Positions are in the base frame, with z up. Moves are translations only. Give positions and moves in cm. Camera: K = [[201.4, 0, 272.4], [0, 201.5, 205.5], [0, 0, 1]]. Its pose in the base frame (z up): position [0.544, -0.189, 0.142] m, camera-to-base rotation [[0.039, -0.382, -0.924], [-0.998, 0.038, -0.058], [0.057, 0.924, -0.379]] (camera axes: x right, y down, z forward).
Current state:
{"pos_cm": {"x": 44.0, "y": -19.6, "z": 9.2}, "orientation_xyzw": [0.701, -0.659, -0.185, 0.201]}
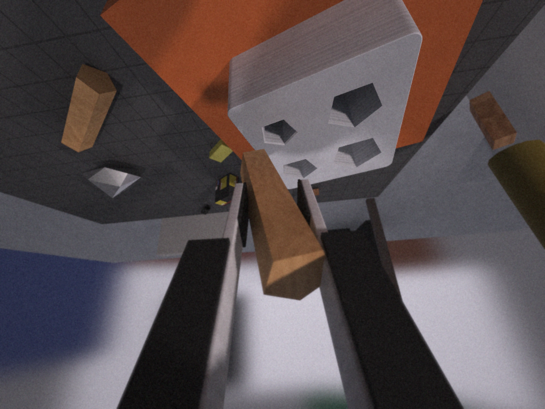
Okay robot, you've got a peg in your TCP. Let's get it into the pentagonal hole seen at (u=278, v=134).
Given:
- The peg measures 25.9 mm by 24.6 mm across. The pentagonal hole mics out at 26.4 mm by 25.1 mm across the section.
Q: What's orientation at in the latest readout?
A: [0.701, -0.659, -0.185, 0.201]

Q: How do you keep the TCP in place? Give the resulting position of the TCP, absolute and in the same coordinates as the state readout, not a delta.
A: {"x": 44.0, "y": -19.6, "z": 9.2}

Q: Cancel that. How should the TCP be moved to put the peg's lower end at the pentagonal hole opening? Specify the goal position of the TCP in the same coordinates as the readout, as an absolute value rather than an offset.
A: {"x": 44.7, "y": -21.5, "z": 6.9}
